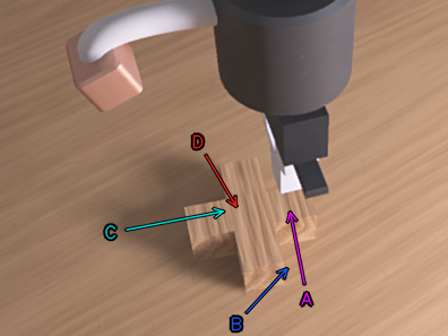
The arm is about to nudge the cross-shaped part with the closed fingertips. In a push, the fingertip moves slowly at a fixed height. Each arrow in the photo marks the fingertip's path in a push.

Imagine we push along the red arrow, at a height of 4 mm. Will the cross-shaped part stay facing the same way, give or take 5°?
Yes.
